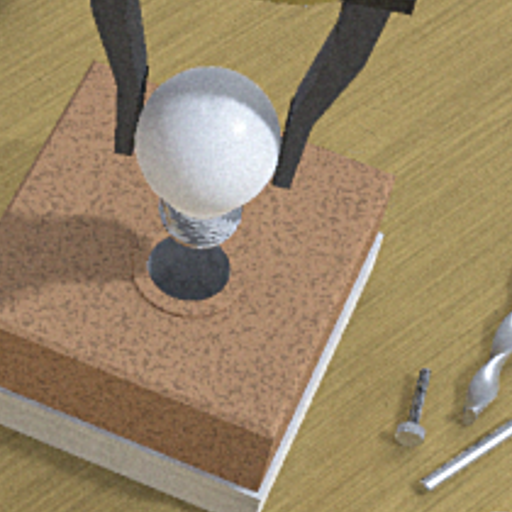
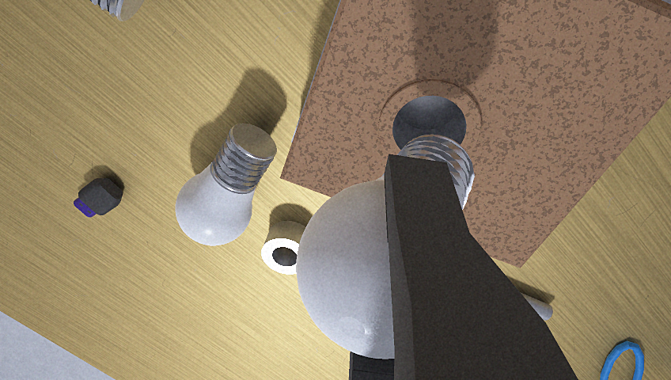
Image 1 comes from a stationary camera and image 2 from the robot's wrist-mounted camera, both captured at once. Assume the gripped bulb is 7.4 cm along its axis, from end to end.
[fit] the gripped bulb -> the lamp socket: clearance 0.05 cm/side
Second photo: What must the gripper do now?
Tilt the gripped bulb's tail end 14.6 degrees right and 6.2 degrees to the far side, pivoting on its leading end. Move the gripped bulb 1.3 mm left. Then slide it straight in.

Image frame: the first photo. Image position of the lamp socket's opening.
[189, 267]

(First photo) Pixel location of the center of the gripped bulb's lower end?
[200, 212]

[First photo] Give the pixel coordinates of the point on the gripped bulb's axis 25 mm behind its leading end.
[203, 180]

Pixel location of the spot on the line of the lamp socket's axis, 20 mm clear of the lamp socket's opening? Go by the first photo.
[196, 229]

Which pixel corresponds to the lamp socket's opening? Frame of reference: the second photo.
[428, 129]

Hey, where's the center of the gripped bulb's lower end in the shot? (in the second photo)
[434, 169]

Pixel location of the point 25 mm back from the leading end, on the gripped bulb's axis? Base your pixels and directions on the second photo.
[414, 207]

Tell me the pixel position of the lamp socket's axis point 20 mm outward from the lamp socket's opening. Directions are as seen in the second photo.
[430, 157]

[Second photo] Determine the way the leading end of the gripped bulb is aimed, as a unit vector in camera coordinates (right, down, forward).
[0.40, -0.49, 0.77]

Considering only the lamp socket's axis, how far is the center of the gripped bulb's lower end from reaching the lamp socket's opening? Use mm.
27.2 mm

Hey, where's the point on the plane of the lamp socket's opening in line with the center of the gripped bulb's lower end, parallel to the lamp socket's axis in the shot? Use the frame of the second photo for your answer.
[432, 130]

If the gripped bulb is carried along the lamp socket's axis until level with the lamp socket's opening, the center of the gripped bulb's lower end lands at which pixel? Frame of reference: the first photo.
[190, 263]
